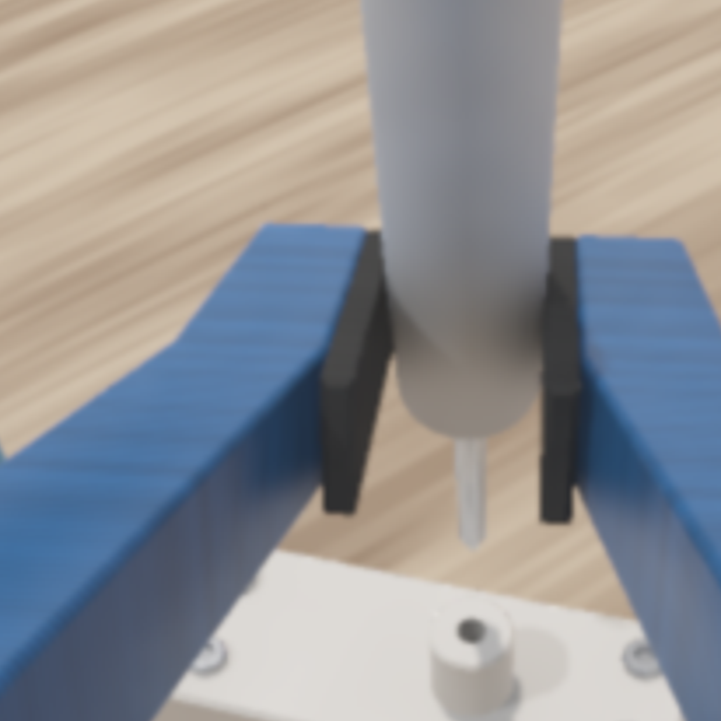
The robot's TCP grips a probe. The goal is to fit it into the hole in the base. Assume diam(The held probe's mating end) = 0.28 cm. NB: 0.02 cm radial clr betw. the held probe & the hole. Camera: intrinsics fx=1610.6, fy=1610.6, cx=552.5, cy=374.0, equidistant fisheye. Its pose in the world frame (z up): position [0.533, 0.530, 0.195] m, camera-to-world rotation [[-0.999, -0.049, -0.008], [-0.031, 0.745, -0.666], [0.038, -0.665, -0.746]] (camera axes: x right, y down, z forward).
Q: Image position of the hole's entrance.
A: (471, 630)
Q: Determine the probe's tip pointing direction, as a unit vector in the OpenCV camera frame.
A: [-0.03, 0.49, 0.87]
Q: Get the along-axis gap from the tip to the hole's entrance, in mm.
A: 10.2 mm
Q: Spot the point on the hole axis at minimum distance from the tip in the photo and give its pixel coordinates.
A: (471, 575)
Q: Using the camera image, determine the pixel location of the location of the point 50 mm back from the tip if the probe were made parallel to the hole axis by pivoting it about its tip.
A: (473, 164)
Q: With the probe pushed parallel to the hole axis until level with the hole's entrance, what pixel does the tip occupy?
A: (473, 606)
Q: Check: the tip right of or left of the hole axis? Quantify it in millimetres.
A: Right, 0.2 mm
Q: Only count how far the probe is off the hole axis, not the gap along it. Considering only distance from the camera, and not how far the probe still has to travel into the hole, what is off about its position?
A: It is too far from the camera
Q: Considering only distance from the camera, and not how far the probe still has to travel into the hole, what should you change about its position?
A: Move it closer to the camera
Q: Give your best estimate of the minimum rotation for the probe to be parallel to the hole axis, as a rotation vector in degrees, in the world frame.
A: [12, 0, 0]
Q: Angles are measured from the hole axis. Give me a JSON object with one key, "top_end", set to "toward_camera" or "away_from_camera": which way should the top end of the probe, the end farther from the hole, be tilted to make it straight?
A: {"top_end": "away_from_camera"}
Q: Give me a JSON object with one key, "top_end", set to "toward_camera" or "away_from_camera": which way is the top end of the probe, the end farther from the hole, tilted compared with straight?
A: {"top_end": "toward_camera"}
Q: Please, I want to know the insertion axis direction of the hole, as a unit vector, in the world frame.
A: [0.00, 0.00, -1.00]
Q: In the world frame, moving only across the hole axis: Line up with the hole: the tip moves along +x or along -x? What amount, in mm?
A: 0.0 mm
